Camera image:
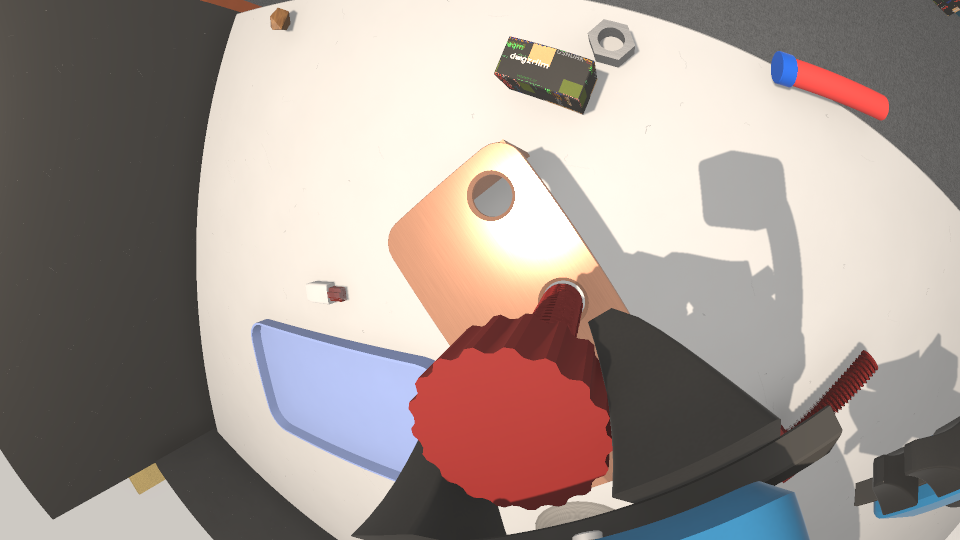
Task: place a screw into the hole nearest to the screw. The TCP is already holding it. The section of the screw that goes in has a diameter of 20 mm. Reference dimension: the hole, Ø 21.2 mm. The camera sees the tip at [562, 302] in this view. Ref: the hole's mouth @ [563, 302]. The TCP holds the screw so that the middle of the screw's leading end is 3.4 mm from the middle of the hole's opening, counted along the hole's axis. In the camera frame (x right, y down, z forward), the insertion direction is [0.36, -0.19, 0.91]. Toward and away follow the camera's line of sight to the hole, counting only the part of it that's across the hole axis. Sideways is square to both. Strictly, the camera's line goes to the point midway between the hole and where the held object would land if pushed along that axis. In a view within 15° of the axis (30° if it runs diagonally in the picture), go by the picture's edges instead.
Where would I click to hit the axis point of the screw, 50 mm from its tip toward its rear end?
[545, 347]
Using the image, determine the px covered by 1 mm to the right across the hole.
2.0
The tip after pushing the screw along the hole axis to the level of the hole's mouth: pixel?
[563, 300]
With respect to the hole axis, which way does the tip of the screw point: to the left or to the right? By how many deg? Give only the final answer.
left, 2°
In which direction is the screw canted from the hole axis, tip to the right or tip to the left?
left
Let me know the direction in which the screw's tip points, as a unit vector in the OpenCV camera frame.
[0.34, -0.23, 0.91]
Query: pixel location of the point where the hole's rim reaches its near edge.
[572, 283]
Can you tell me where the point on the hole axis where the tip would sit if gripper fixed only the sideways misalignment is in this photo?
[562, 304]
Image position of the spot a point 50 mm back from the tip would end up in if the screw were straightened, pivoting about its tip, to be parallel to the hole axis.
[542, 342]
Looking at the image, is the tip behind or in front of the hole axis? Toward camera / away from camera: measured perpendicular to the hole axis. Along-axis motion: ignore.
in front
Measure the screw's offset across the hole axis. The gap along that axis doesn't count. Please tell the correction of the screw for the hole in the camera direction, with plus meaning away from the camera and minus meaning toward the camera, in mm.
+1 mm
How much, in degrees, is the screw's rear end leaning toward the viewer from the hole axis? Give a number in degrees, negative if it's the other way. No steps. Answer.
-1
